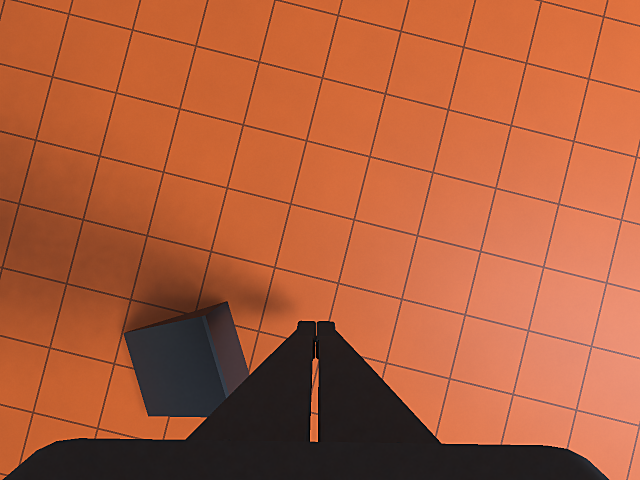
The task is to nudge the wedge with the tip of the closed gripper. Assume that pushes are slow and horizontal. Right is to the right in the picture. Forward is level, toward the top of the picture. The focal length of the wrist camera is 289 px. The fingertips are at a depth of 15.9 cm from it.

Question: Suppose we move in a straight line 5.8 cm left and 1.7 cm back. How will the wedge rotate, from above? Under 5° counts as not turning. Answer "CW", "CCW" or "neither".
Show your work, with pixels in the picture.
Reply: The push goes from [316, 330] to [210, 362].
In the picture, it goes mostly left.
The center of mass is at [195, 360]. Projected to the push's height, it's at [185, 370].
The push's line passes through the center of mass.
Pushing left, through the center of mass, slides it with almost no turn.
Answer: neither

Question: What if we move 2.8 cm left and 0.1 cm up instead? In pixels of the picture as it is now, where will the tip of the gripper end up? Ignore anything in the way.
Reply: [265, 330]

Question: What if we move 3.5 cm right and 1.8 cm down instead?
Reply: [373, 320]

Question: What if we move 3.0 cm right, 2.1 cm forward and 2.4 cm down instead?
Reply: [363, 286]

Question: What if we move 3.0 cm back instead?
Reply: [316, 384]
